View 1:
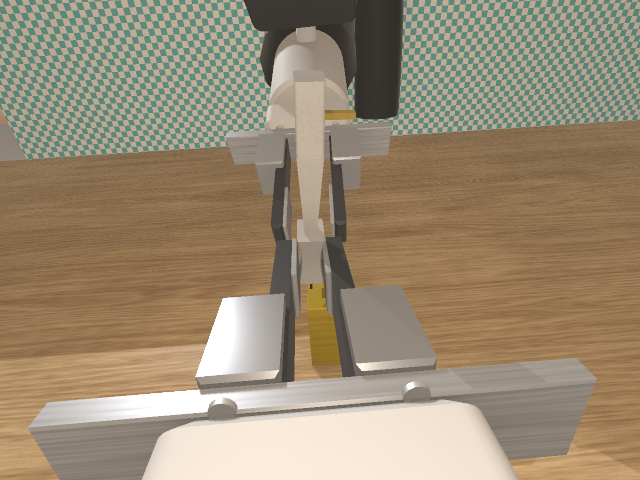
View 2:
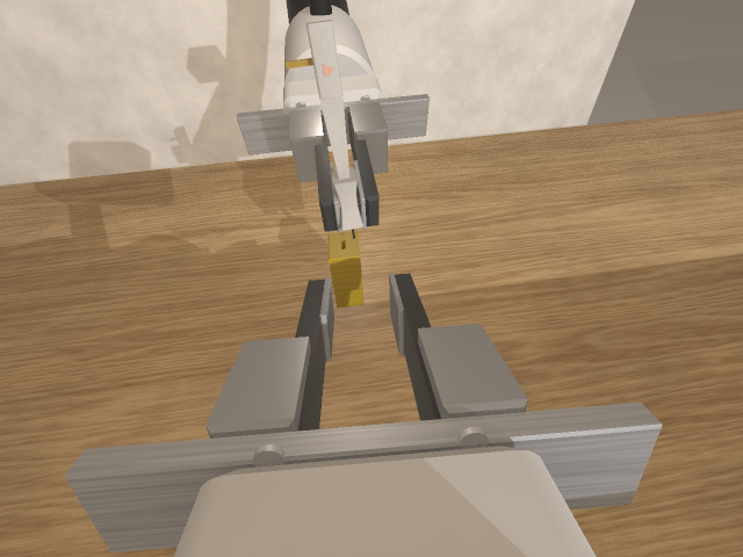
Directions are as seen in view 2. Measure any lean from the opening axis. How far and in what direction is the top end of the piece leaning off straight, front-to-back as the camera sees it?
8° away from the camera
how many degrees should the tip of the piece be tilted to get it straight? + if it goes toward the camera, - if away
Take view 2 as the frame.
-8°
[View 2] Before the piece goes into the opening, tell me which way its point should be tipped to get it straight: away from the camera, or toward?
Away
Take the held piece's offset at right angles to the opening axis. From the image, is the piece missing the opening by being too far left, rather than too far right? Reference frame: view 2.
No
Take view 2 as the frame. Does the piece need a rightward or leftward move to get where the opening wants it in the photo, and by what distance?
Leftward, 5.1 mm
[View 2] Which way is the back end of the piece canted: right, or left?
It's canted left.
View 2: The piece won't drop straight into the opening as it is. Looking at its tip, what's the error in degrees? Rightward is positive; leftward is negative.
+3°
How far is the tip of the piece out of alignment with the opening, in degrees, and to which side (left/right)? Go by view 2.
3 degrees, right
